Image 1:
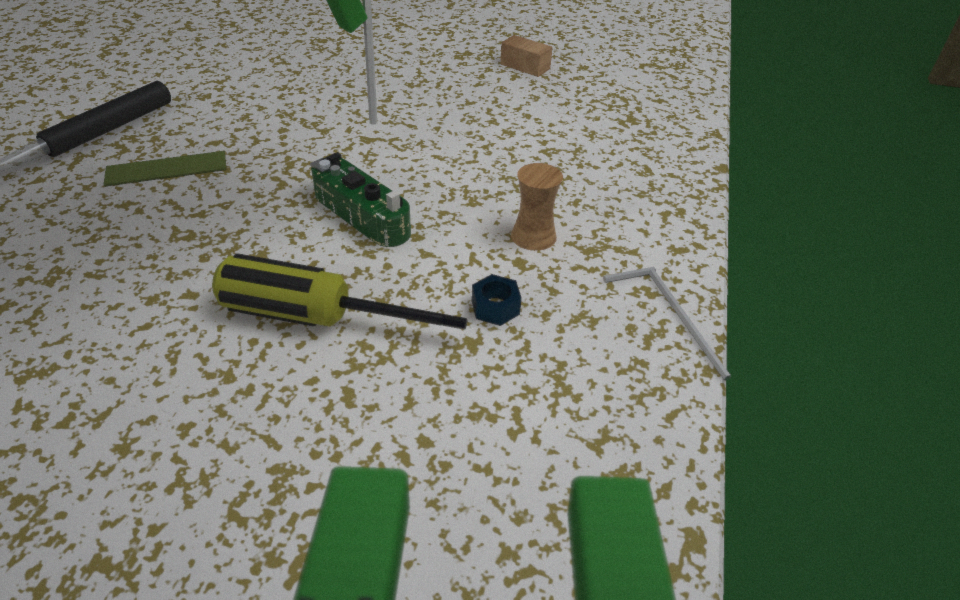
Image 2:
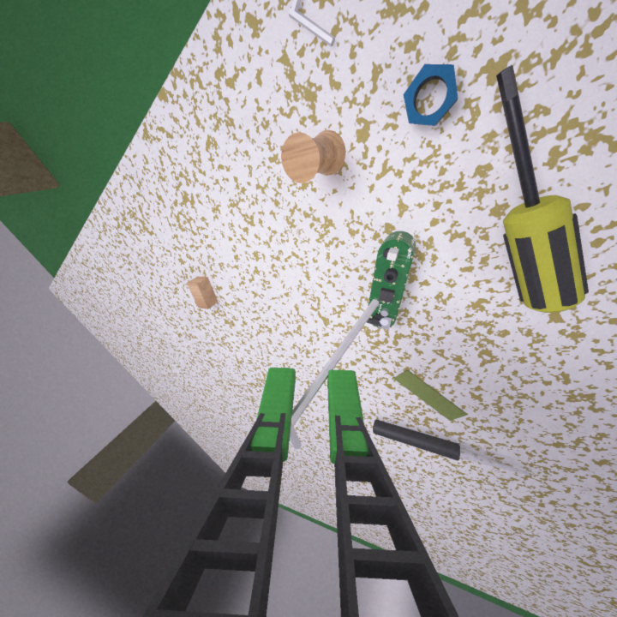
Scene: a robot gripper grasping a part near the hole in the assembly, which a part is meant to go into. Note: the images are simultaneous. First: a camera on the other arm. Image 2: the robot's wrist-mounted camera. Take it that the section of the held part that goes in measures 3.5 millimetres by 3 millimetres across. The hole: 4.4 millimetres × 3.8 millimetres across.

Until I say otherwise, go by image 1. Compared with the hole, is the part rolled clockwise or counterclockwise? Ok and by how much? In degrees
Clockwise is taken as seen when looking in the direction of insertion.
Can't tell exactly from this view: probably between 10 deg clockwise and 31 deg counterclockwise. A closer look or another angle would help.

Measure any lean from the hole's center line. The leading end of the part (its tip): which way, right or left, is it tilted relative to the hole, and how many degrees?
Left, 2°

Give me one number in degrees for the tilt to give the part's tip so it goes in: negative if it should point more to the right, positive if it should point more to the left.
-2°

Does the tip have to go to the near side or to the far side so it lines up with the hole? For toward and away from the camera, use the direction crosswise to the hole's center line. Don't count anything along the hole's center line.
Far side

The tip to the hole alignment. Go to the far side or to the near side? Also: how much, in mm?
Far side, 3.0 mm

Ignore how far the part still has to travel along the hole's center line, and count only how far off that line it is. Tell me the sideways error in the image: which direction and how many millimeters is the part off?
Right, 3.2 mm

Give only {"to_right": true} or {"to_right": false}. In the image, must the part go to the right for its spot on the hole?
{"to_right": false}

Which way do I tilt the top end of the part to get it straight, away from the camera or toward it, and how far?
Toward the camera, 16 degrees
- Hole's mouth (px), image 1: [372, 187]
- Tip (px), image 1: [373, 123]
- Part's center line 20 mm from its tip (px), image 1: [370, 75]
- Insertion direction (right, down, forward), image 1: [-0.03, 0.72, 0.69]
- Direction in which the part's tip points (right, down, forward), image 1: [-0.02, 0.89, 0.46]
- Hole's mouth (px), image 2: [389, 277]
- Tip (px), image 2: [376, 301]
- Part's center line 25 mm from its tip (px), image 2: [349, 338]
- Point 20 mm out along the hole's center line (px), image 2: [382, 294]
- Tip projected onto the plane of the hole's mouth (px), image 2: [389, 270]
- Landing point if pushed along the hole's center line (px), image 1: [379, 190]
